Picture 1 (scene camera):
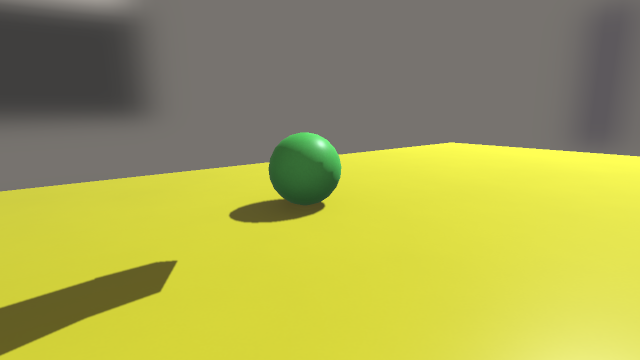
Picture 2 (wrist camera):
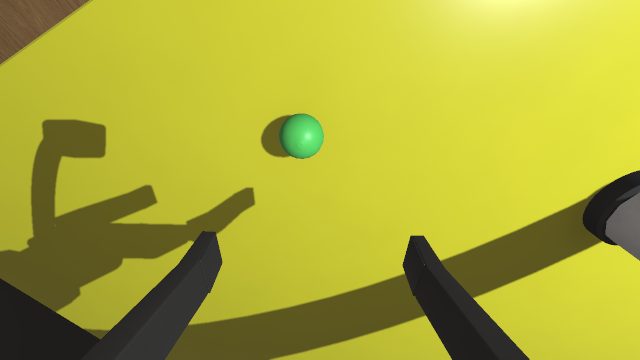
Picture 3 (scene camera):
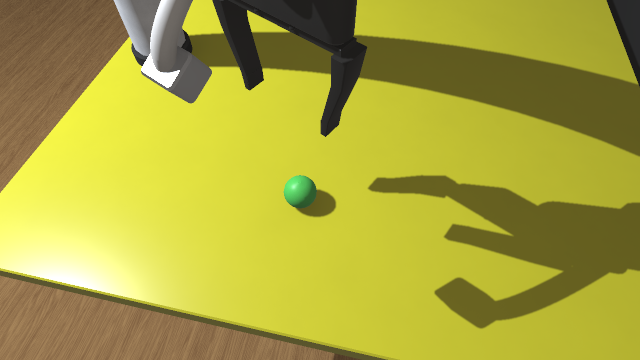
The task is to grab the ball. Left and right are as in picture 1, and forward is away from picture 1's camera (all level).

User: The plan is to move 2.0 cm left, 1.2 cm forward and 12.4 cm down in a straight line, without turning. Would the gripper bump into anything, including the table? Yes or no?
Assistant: No
